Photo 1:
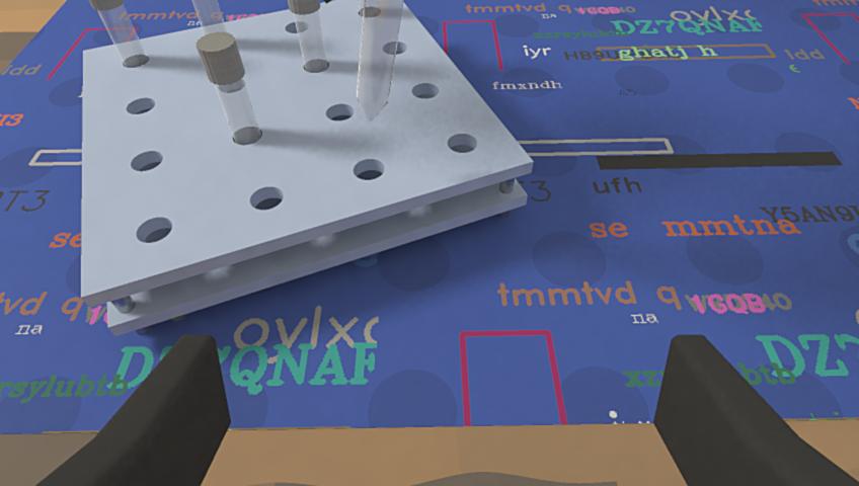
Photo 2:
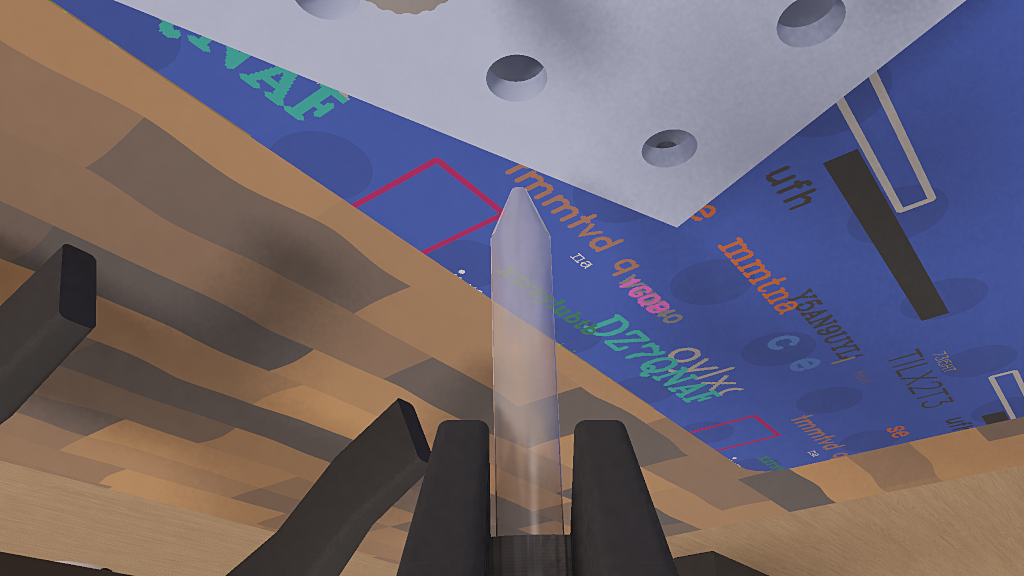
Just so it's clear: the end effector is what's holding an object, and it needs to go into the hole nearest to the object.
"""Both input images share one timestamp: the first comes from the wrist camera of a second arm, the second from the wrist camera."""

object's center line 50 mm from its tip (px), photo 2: (529, 522)
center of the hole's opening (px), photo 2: (516, 78)
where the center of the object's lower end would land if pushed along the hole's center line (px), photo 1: (376, 173)

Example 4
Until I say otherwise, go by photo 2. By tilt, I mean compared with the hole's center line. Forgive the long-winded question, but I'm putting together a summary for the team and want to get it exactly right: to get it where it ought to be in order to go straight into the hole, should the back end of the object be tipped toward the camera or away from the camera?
Toward
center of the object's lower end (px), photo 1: (370, 118)
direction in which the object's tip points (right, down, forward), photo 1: [-0.17, 0.54, 0.82]
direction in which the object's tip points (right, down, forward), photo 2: [-0.03, -0.94, 0.34]
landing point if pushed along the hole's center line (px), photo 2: (517, 93)
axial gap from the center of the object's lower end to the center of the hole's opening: 21.5 mm
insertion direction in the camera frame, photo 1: [0.02, 0.65, 0.76]
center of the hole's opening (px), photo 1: (368, 169)
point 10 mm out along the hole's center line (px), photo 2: (517, 121)
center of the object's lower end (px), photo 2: (518, 190)

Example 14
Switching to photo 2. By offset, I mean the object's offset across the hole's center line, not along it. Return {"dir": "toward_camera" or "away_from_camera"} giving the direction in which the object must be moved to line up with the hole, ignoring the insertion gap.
{"dir": "toward_camera"}
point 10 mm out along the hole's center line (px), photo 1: (365, 145)

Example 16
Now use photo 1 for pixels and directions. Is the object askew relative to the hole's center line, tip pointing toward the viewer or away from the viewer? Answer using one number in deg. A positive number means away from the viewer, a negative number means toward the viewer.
8.5

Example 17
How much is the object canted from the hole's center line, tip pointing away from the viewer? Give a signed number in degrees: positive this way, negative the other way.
8.5

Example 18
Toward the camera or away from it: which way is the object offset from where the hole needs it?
Toward

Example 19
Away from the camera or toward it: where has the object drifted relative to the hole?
Toward it

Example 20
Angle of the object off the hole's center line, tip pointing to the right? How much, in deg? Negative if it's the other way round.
-9.7

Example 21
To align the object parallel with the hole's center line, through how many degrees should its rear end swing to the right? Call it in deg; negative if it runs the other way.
-9.7
